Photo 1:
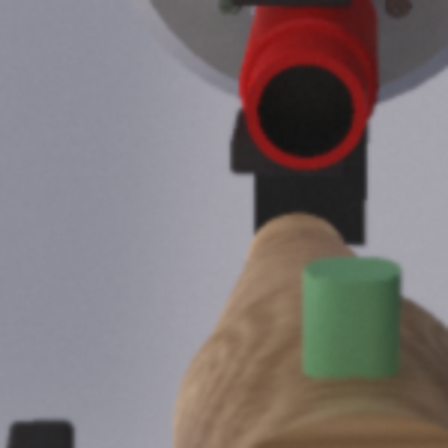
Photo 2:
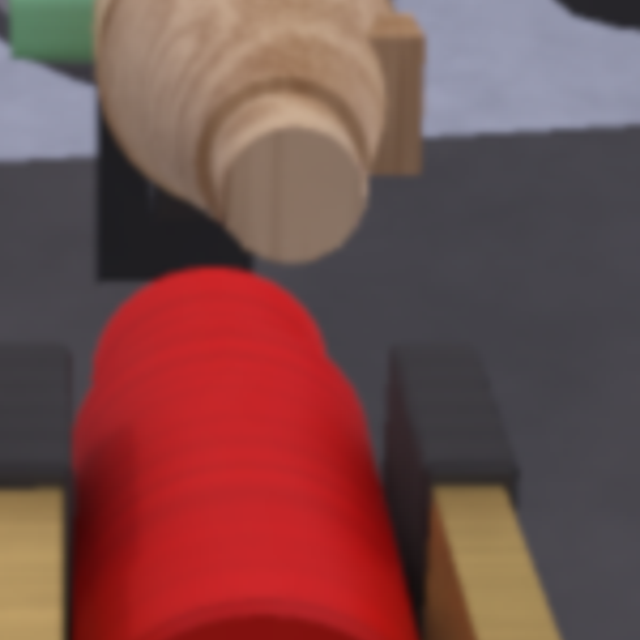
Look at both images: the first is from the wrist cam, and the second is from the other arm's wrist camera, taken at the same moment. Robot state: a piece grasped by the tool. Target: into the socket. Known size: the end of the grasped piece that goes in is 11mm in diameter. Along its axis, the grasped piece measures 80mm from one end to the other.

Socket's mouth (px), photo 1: (305, 111)
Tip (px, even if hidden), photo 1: (296, 259)
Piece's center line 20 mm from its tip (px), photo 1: (310, 332)
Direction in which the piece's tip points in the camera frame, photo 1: [-0.04, -0.39, 0.92]
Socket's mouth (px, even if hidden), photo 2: (210, 375)
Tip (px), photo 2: (293, 194)
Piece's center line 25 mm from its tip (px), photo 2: (265, 109)
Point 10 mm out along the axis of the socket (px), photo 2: (201, 308)
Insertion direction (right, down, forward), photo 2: [0.04, 0.39, -0.92]
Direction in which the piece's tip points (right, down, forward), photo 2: [0.05, 0.29, -0.96]
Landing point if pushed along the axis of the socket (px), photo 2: (332, 376)
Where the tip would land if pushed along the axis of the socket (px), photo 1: (305, 172)

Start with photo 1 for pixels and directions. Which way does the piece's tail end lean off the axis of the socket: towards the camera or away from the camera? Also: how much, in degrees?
1° towards

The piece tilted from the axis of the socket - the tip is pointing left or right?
Left

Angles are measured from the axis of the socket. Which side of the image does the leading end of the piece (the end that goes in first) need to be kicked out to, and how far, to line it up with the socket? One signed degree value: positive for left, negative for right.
-6°

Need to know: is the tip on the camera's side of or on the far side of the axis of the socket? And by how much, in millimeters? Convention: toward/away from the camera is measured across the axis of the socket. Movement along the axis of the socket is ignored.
8 mm to the far side

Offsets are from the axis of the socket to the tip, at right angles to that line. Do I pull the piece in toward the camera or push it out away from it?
Pull it in toward the camera, 8 mm.
